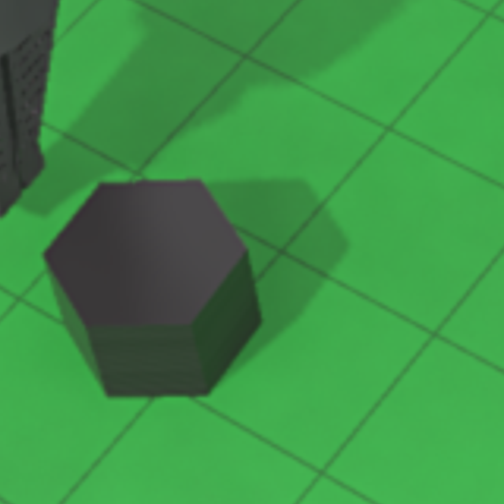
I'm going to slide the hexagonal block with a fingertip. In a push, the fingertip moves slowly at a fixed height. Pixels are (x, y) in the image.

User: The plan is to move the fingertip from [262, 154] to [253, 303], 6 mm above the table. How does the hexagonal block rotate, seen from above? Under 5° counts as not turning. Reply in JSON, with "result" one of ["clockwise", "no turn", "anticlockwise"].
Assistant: {"result": "clockwise"}

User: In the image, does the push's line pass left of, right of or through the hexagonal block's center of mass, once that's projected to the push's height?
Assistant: Right of it

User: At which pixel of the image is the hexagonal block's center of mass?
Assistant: [154, 288]

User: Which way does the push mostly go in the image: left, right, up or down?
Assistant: down
